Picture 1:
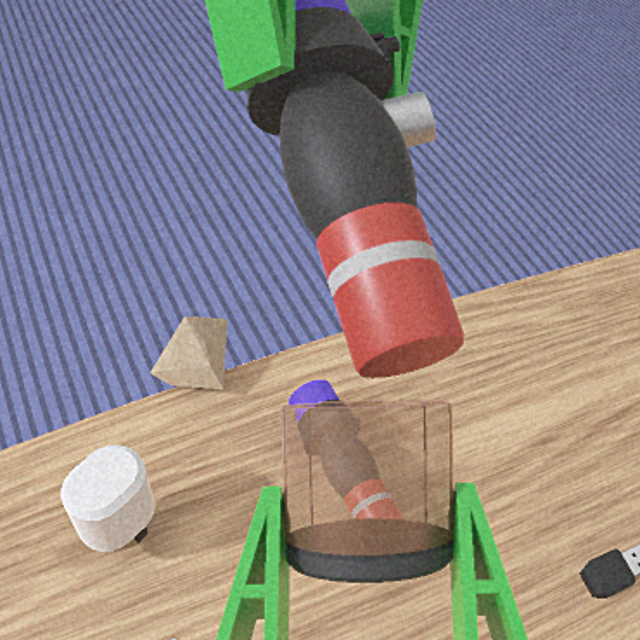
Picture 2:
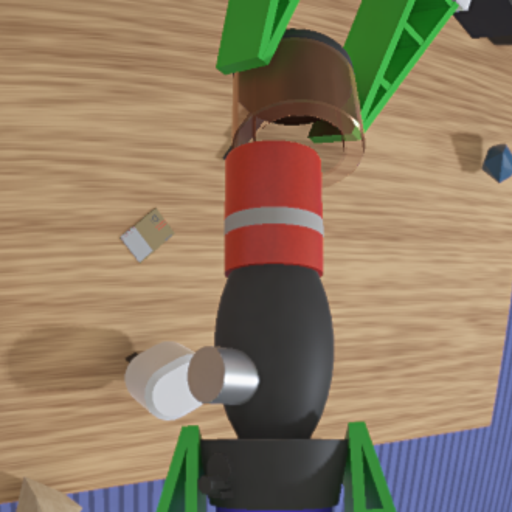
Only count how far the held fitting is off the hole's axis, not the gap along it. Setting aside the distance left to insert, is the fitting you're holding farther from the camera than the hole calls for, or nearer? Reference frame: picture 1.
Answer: Farther
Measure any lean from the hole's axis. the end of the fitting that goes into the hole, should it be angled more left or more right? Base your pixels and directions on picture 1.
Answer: left
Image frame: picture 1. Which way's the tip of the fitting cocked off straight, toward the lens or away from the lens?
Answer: Toward
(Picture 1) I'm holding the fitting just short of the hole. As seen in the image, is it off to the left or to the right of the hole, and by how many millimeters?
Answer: To the right, 7.3 mm
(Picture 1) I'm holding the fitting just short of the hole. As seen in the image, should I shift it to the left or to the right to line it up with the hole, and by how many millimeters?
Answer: To the left, 7.3 mm
